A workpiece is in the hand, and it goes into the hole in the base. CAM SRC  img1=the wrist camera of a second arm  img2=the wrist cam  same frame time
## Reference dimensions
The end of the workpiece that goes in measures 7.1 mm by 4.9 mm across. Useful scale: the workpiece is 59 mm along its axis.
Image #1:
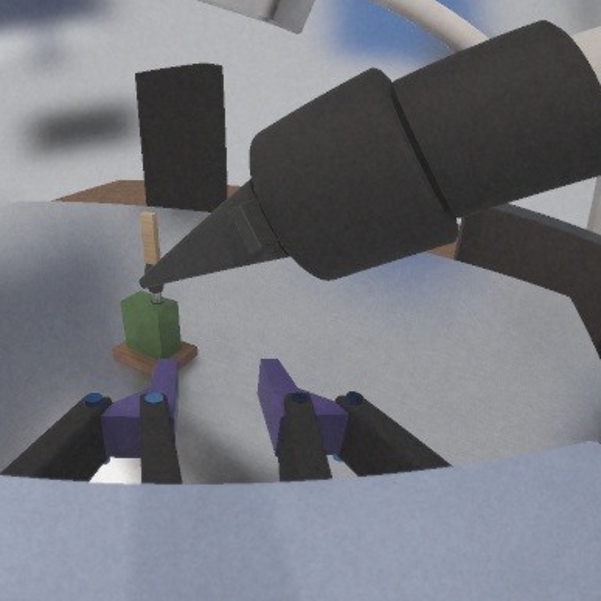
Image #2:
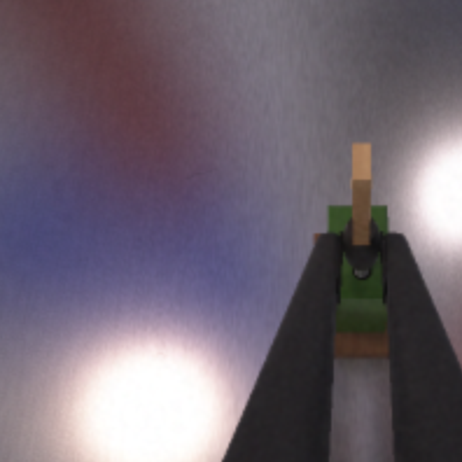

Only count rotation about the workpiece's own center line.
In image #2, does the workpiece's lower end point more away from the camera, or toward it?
away
